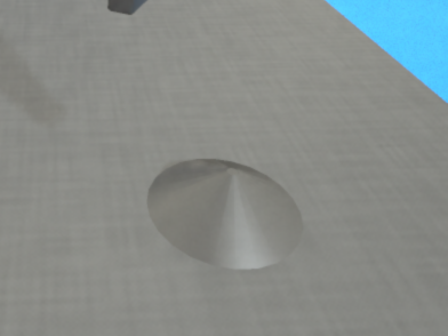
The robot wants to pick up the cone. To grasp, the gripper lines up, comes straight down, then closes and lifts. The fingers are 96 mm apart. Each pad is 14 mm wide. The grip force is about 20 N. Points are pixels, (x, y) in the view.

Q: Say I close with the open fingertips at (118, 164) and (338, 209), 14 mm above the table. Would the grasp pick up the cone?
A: No
